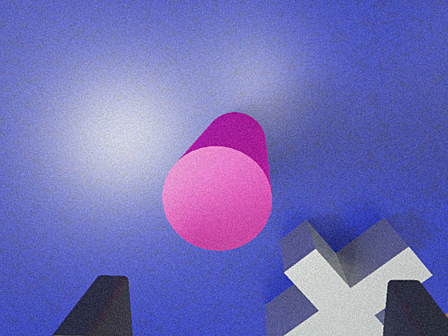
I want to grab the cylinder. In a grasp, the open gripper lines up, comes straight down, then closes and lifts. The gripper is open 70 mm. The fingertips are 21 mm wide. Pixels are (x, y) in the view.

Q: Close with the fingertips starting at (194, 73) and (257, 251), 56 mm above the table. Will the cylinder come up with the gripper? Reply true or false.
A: true
